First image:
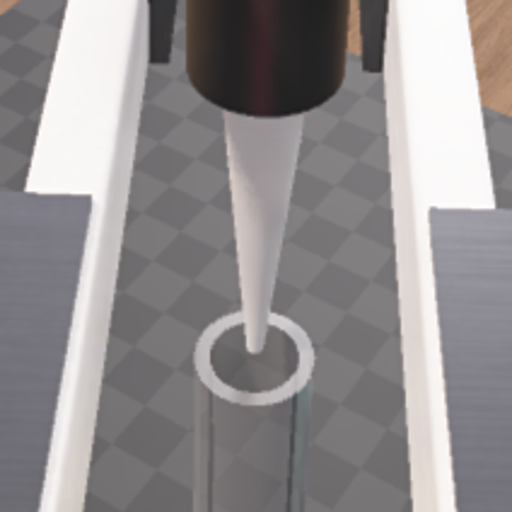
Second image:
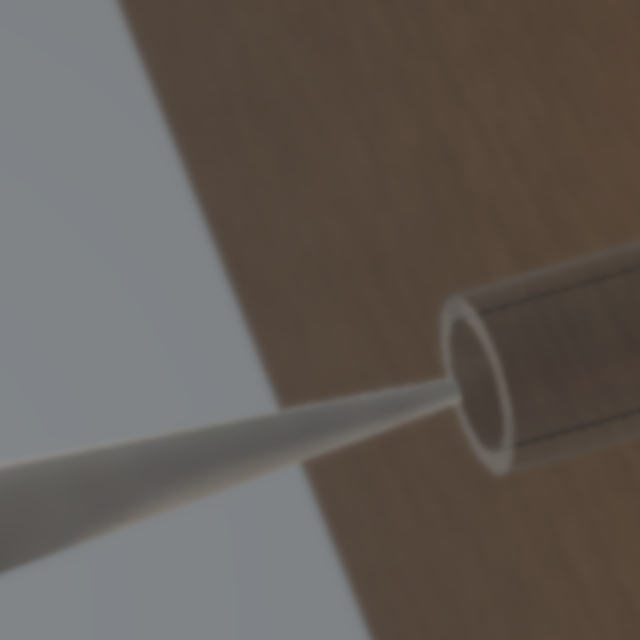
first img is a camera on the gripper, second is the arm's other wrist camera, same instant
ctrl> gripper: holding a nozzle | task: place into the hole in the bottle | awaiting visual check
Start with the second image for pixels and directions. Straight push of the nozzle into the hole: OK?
Yes. It's lined up and straight, so guide it straight in.
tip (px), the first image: (255, 346)
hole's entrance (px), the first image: (254, 356)
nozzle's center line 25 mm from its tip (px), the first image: (259, 220)
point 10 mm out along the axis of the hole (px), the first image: (256, 308)
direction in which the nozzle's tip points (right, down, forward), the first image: [-0.04, 0.85, 0.52]
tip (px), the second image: (456, 390)
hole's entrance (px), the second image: (475, 385)
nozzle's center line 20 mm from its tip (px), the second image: (243, 449)
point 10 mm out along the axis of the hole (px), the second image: (368, 416)
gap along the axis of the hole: 1.7 mm
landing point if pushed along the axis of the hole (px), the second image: (474, 384)
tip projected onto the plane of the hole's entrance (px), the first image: (254, 355)
